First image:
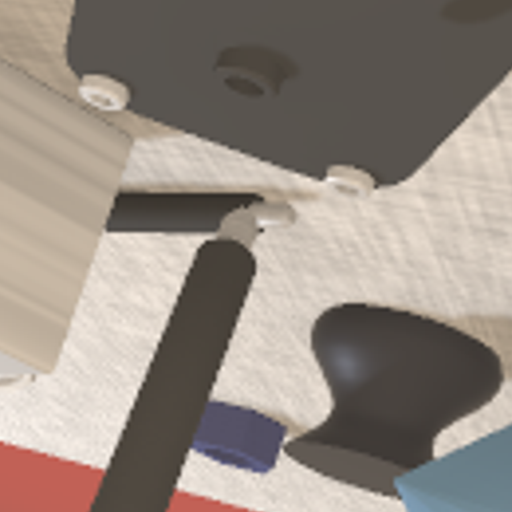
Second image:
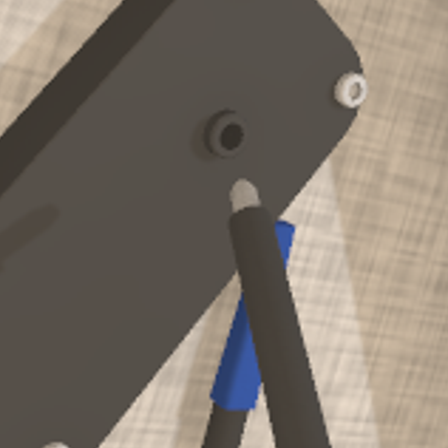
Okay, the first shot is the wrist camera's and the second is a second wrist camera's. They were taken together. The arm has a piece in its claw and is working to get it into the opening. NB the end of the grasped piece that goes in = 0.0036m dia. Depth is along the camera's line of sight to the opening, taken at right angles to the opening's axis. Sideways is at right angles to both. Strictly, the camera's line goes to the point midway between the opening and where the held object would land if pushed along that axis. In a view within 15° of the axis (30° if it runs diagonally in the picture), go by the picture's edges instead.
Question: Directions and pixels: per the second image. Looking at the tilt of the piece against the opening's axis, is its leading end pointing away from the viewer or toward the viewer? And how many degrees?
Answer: 5° away
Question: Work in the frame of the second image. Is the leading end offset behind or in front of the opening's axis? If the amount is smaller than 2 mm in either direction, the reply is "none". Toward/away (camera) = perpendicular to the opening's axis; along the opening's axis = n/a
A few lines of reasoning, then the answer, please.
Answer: The second image: leading end at [241, 185], opening at [231, 136]
The first image: leading end at [244, 216], opening at [244, 86]
Let g be the gap along the axis, d the offset away from the second image's camera, and s the offset downward in the second image
s ≈ 5.5 mm
In the second image it looks 4.2 mm out along the axis: 0.59 g + 0.81 d - 0.02 s = 4.2
In the first image it looks 11.3 mm out along the axis: 0.93 g + 0.08 d - 0.36 s = 11.3
Solving: g = 14.7 mm, d = -5.4 mm
Answer: In front
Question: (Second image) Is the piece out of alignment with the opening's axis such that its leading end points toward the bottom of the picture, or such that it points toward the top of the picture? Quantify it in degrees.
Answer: 32° up
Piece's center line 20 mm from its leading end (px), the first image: [189, 354]
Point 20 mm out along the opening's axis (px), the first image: [180, 271]
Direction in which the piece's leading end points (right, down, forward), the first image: [0.31, -0.76, 0.57]
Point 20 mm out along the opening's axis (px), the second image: [307, 174]
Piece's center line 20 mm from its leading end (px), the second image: [267, 295]
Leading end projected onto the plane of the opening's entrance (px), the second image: [188, 156]
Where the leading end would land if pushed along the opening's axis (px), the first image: [292, 76]
